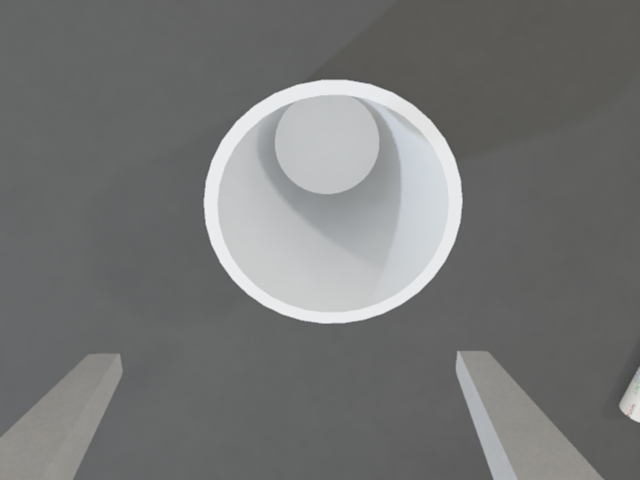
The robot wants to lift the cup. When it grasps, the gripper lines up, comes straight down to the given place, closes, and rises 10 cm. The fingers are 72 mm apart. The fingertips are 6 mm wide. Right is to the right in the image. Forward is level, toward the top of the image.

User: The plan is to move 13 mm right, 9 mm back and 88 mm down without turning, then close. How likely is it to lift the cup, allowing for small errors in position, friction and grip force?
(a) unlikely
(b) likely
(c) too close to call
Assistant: c

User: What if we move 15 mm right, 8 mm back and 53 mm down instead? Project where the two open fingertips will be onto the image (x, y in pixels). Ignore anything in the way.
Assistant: (229, 282) and (462, 280)

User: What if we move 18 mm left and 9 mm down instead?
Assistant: (55, 340) and (370, 338)

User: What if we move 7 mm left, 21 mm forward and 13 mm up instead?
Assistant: (44, 309) and (447, 306)

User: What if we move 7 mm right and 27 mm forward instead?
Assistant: (138, 245) and (506, 243)

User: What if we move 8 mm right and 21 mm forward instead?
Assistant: (145, 273) and (503, 271)

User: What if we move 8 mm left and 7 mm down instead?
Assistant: (95, 344) and (414, 342)

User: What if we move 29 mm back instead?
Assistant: (138, 464) and (445, 461)

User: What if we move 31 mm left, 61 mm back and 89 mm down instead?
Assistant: (135, 358) and (314, 356)
